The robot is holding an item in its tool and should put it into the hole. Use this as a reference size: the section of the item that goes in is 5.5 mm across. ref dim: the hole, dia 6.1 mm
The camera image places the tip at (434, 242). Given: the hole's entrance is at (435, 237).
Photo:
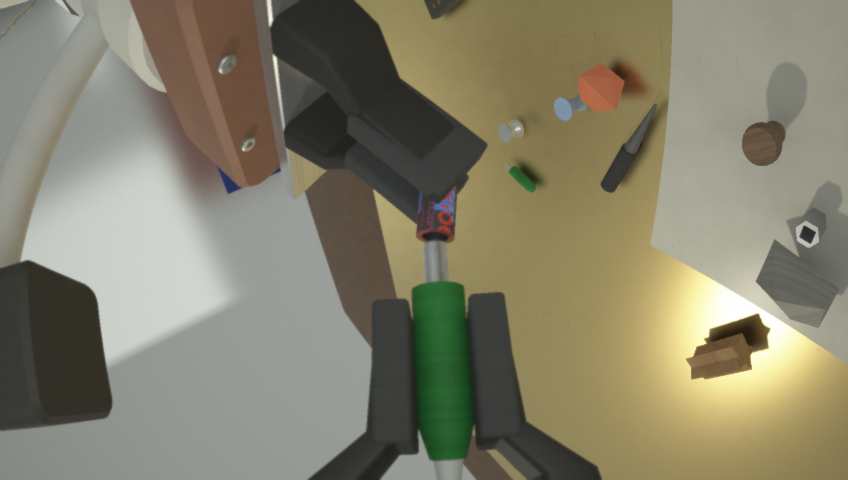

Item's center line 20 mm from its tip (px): (440, 330)
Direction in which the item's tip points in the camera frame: [-0.05, -0.91, 0.40]
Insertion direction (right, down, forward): [0.08, -0.93, 0.36]
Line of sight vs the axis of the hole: 68°
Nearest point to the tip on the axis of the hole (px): (434, 242)
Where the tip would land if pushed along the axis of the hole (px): (435, 237)
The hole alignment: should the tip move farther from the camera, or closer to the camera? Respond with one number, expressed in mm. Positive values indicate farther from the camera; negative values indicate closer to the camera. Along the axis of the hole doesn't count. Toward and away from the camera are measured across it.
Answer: 0.0
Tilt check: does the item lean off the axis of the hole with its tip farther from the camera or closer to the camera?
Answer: Farther
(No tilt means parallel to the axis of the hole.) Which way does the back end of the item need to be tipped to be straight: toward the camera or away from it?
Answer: The back end needs to be tipped away from the camera.
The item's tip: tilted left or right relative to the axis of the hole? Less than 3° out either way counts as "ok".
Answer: Left
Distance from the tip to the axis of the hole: 0.0 mm
